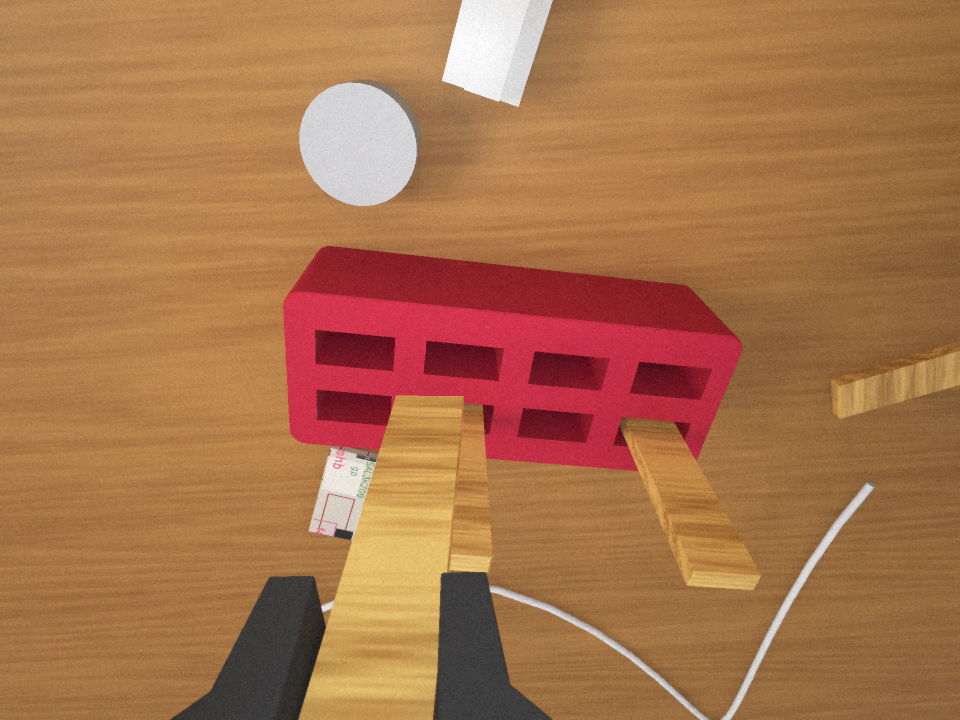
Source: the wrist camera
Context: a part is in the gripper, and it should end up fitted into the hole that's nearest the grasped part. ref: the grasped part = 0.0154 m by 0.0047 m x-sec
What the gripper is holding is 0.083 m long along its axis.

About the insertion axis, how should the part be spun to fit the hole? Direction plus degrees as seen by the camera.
CW 8°
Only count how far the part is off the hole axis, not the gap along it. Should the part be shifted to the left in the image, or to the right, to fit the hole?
It should be shifted to the right.
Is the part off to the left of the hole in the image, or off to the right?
It's off to the left.
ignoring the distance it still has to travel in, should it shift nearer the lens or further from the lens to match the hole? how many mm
further from the lens, 3.5 mm
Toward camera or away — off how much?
3.5 mm toward the camera.
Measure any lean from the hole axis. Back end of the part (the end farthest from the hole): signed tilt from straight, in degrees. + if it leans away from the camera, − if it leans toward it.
-2°
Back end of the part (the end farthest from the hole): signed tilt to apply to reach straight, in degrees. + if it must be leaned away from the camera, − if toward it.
2°
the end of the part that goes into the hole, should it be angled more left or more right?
left
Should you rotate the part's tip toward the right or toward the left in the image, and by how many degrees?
Toward the left, 3°
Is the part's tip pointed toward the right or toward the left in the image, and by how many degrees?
Toward the right, 3°
